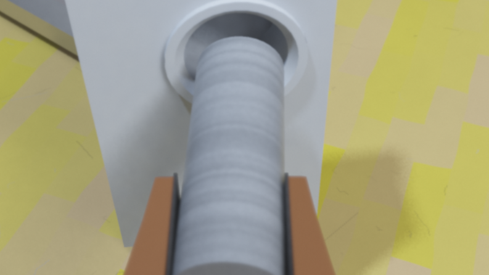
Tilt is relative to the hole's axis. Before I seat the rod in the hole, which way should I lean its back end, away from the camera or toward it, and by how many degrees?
Toward the camera, by 3 degrees.
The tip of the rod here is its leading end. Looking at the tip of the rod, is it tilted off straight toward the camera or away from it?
Toward
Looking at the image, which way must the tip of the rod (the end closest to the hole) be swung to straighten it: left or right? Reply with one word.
left
